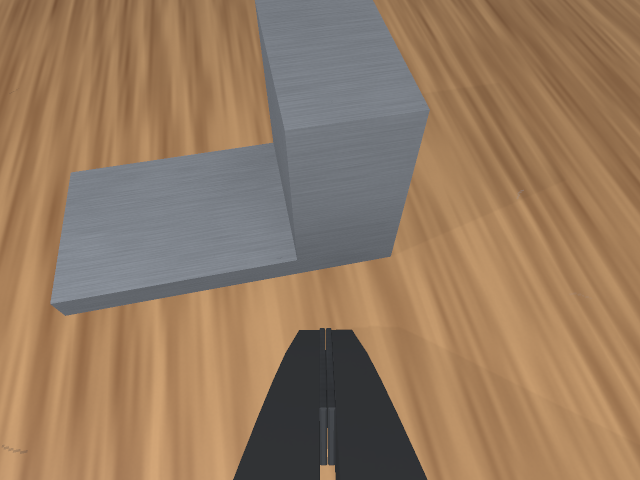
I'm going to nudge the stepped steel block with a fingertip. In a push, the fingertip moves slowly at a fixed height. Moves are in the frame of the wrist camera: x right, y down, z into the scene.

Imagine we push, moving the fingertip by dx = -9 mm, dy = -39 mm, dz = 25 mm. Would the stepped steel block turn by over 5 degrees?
No
